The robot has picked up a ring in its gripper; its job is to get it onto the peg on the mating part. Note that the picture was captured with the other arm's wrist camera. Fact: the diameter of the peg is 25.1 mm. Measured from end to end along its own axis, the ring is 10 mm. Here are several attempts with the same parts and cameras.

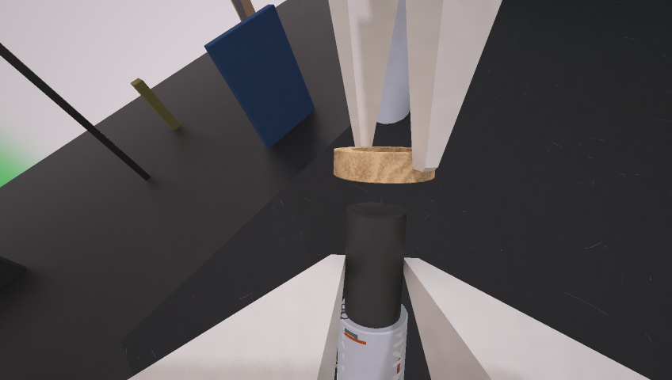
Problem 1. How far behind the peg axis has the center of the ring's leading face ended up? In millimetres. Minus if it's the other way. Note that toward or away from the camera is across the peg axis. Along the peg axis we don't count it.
-1

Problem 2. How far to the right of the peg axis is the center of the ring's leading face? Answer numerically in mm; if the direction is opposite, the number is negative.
2

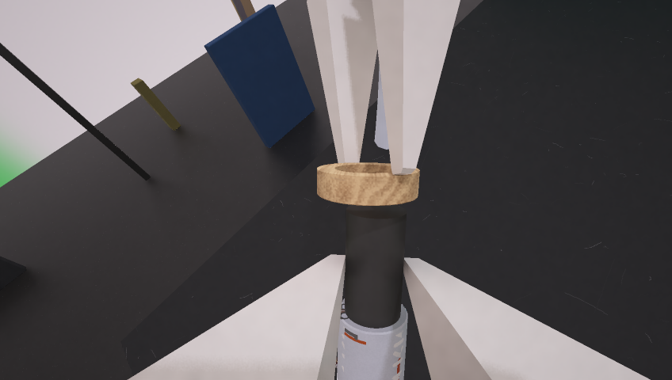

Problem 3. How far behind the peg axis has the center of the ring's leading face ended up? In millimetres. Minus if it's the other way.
-4

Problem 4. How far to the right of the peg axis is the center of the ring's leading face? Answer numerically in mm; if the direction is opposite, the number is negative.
-4

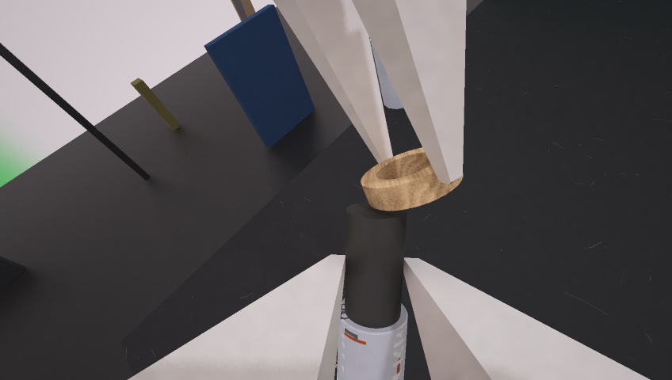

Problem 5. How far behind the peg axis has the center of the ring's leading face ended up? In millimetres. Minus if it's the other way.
6

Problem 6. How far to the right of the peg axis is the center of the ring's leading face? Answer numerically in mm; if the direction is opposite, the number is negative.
15

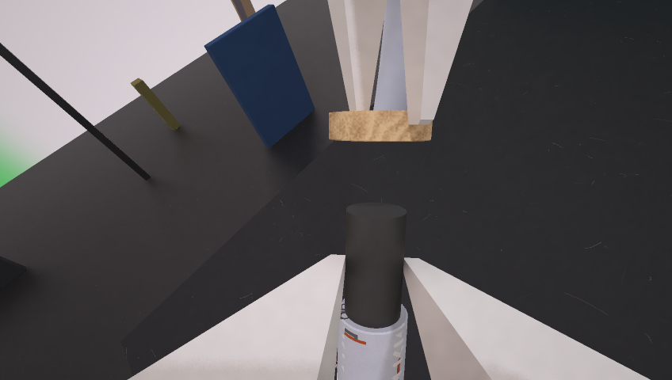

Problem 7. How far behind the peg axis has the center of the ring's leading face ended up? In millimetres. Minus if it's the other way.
0

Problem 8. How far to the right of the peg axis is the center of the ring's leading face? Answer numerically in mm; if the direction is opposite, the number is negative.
0

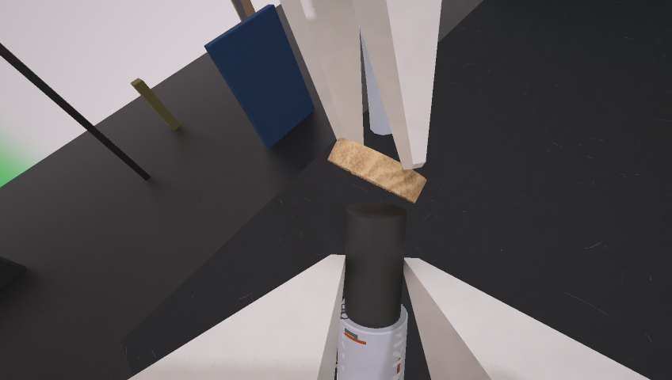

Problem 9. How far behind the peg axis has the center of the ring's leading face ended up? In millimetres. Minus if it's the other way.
0

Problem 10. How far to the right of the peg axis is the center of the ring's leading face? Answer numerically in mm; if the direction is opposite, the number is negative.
-3

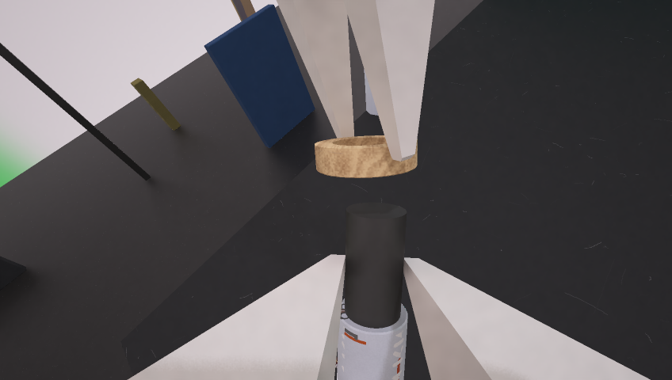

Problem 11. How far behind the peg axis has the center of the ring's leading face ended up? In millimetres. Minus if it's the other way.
-2

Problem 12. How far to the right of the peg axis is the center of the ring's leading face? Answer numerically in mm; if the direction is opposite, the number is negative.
-5
